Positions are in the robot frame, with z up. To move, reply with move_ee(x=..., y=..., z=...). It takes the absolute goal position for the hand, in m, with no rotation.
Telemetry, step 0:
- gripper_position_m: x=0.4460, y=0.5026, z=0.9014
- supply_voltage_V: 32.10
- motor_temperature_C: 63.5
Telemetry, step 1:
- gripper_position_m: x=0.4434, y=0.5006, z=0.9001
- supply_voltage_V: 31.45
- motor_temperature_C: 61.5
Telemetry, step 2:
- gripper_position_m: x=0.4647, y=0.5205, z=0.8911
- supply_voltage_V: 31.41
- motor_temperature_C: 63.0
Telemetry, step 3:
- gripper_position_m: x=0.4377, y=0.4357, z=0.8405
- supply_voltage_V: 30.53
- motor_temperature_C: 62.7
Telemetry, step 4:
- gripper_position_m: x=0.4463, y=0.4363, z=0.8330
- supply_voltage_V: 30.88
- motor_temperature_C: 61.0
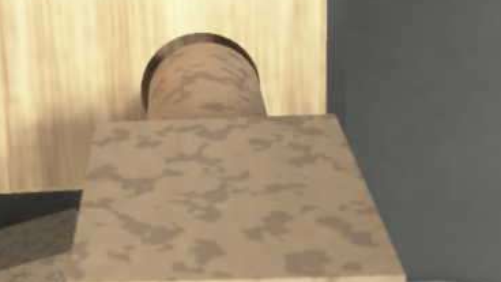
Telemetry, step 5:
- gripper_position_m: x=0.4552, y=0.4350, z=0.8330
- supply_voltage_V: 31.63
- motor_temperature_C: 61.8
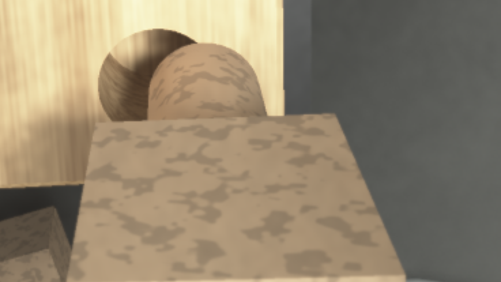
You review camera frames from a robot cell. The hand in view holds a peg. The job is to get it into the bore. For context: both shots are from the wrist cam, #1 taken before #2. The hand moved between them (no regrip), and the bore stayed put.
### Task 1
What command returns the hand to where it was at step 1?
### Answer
move_ee(x=0.4434, y=0.5006, z=0.9001)
